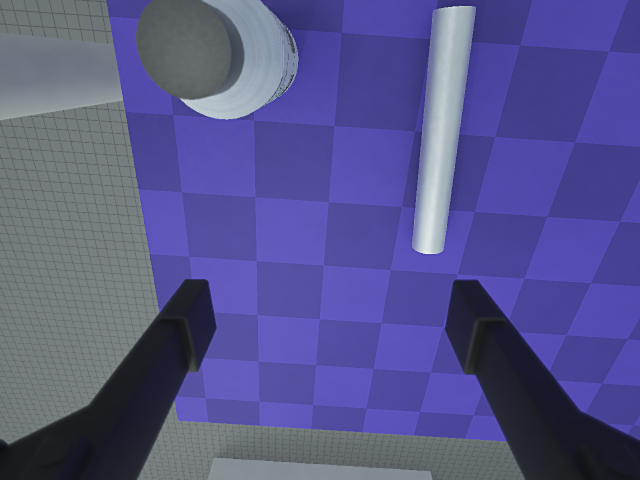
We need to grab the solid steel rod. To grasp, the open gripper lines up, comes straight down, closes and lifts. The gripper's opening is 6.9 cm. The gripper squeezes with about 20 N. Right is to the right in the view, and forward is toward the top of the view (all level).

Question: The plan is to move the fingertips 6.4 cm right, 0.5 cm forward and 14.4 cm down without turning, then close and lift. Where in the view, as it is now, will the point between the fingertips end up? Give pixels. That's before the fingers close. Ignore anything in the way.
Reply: (427, 166)

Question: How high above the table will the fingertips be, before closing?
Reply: 1.0 cm

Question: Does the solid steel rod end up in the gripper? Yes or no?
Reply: Yes
